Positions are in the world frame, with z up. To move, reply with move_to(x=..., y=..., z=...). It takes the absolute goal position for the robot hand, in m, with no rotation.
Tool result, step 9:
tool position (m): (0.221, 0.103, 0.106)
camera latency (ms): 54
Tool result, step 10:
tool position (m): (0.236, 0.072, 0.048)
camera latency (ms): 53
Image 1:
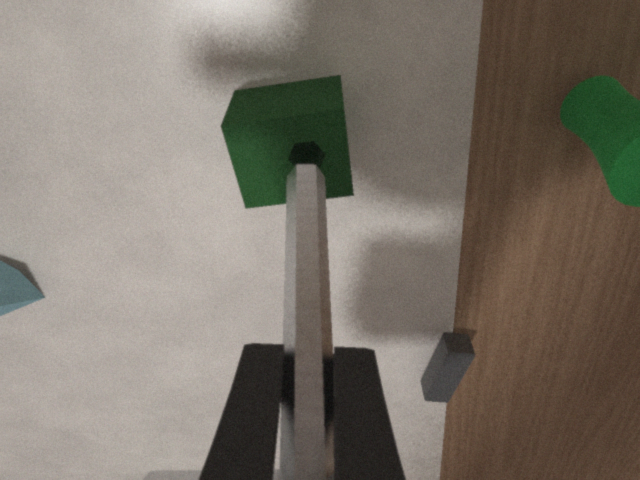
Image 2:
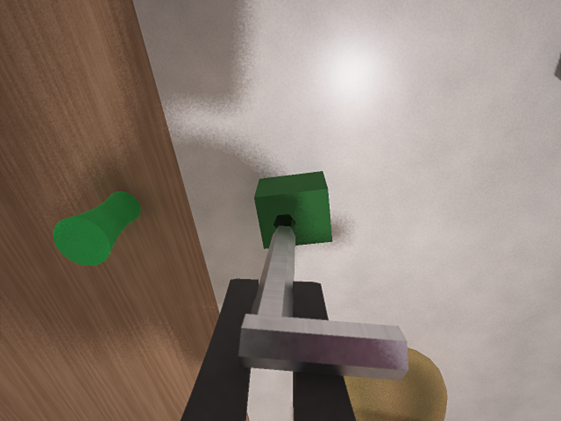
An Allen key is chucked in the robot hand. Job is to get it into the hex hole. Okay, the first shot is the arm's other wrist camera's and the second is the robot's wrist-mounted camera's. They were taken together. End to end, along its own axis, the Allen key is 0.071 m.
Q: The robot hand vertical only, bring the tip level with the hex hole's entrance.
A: move_to(x=0.236, y=0.072, z=0.039)
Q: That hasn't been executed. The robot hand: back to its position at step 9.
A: move_to(x=0.221, y=0.103, z=0.106)
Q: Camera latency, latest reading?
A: 53 ms
